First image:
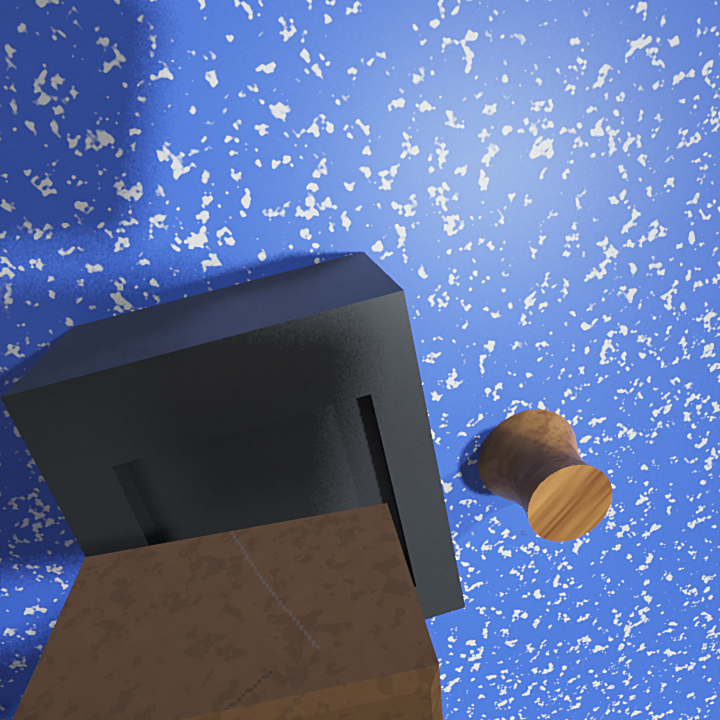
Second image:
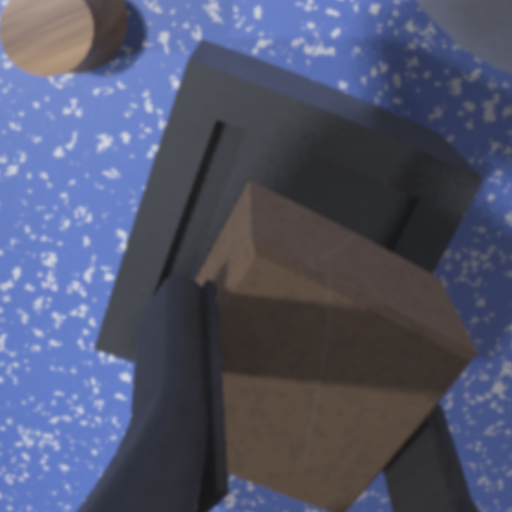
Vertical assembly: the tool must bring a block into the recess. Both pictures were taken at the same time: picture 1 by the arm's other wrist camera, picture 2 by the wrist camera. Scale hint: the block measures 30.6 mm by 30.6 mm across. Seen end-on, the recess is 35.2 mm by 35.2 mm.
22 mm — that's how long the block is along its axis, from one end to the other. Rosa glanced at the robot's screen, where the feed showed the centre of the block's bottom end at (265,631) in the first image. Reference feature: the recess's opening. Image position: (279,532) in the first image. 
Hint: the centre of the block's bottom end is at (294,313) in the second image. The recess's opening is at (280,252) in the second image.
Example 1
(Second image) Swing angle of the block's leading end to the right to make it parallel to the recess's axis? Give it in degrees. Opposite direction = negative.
+1
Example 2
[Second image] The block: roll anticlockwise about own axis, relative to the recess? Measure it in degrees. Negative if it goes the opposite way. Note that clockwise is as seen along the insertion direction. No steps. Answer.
-6
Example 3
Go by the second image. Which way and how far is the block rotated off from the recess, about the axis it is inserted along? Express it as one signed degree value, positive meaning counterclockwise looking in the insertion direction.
-6°
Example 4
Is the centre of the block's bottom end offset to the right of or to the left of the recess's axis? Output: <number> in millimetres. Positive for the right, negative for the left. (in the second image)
+1.4
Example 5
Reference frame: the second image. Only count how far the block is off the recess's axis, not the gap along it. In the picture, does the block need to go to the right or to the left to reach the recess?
It needs to go to the left.
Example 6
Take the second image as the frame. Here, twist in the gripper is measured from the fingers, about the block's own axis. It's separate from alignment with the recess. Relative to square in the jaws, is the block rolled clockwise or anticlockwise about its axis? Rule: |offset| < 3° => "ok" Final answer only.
Anticlockwise
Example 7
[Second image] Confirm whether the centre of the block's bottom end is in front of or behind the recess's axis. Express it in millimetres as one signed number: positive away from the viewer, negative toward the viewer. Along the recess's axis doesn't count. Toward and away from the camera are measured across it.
+1.8
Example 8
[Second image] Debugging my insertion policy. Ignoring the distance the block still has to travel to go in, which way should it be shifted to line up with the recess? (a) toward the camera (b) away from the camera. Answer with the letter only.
a
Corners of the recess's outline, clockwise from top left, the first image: (111,466), (370,394), (416,586), (200,653)
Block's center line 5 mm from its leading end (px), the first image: (265,670)
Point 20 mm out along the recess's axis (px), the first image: (286,646)
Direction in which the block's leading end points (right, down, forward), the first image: [-0.15, -0.36, 0.92]
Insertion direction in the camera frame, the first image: [-0.17, -0.36, 0.92]
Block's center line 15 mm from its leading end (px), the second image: (302,372)
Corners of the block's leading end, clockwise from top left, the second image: (252,187), (428,277), (327,418), (164,349)
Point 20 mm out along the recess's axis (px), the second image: (284,309)
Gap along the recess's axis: 18.0 mm
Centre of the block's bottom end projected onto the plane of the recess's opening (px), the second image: (290,261)
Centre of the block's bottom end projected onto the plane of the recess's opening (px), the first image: (263,531)
